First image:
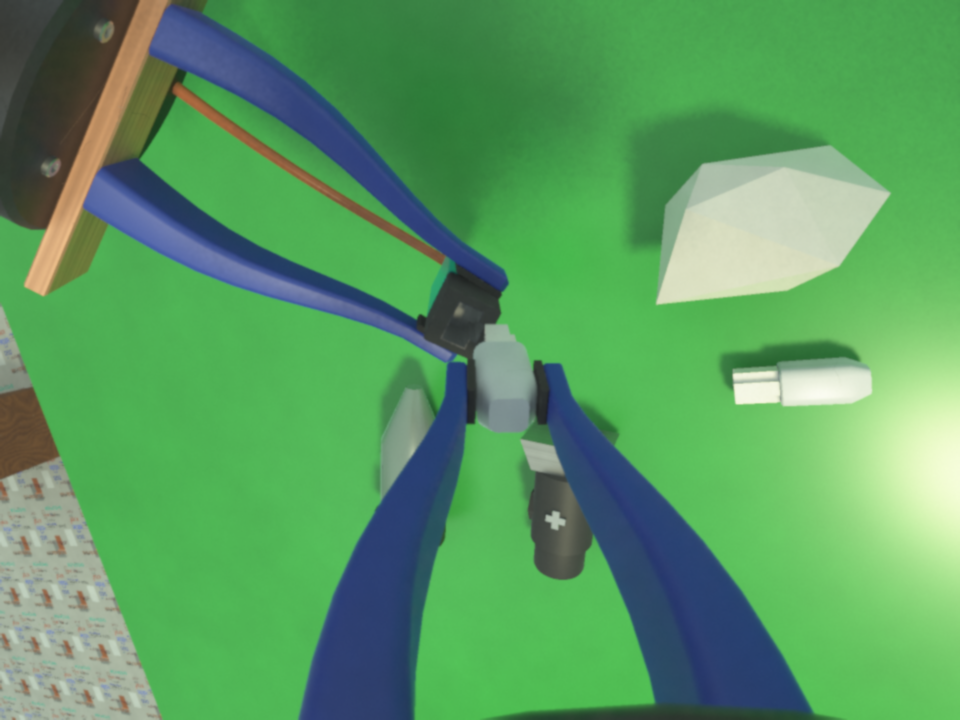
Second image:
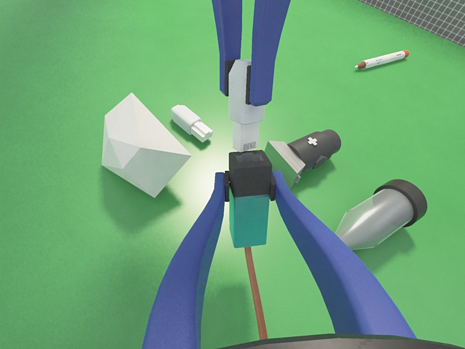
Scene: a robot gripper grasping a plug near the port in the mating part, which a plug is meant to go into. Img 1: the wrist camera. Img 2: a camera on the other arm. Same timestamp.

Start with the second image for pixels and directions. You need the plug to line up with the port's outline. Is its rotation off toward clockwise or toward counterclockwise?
It's off toward counterclockwise.
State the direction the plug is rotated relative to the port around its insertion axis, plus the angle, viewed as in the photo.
counterclockwise, 26°
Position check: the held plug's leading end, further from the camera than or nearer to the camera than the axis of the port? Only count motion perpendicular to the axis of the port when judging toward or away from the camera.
further
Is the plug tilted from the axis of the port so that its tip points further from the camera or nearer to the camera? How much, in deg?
nearer, 2 degrees
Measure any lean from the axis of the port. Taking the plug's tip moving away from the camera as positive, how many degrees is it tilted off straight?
-2°
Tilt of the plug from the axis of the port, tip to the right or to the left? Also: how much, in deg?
0 degrees
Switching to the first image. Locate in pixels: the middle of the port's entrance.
[462, 325]
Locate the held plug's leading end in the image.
[495, 342]
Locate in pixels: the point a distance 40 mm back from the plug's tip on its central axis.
[508, 411]
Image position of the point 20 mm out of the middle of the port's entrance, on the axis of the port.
[462, 352]
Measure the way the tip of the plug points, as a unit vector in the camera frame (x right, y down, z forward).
[-0.05, -0.43, 0.90]
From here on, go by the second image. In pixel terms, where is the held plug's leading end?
[245, 148]
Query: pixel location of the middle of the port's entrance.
[249, 158]
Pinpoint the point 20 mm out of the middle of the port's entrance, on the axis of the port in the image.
[250, 117]
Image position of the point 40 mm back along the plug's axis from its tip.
[247, 65]
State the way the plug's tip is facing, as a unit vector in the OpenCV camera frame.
[-0.01, 0.88, 0.47]
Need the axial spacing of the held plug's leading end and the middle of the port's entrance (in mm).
0.3 mm
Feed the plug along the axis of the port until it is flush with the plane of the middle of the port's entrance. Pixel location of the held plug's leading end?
[245, 148]
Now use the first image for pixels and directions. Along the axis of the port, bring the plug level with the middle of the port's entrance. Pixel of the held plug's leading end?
[495, 341]
